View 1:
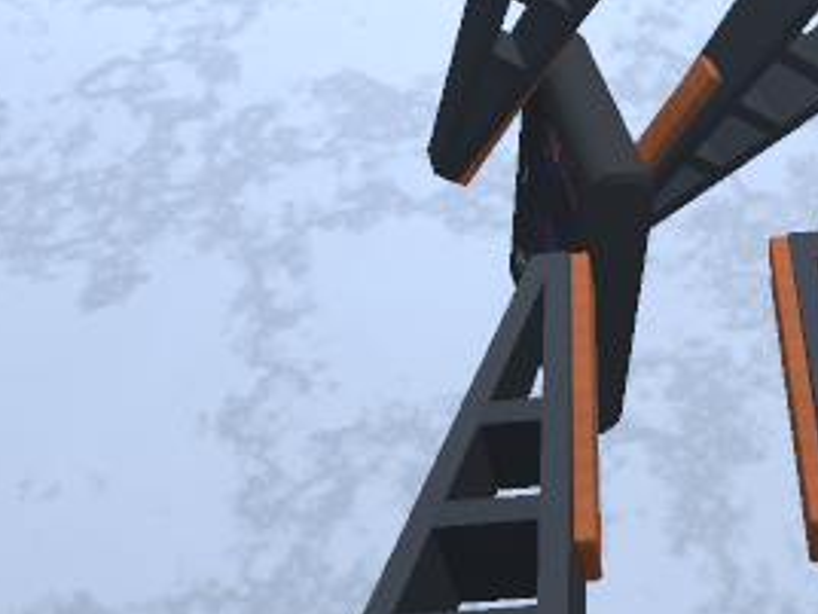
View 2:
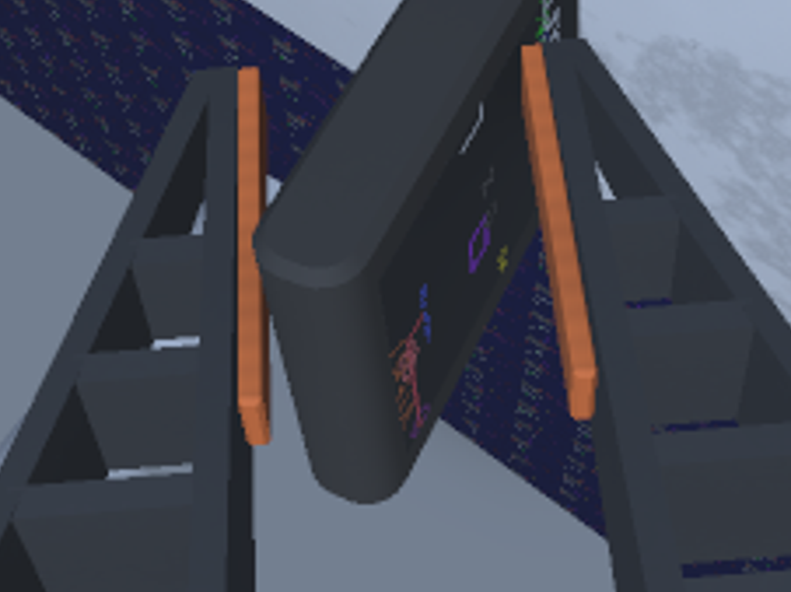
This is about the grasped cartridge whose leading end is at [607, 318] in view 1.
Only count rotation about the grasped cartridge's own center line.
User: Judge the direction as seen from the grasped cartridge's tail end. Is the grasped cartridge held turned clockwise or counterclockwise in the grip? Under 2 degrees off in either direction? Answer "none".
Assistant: clockwise

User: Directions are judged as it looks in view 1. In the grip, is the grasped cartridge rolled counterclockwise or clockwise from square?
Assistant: counterclockwise

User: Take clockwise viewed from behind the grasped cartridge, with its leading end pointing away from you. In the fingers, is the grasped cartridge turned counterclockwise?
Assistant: no
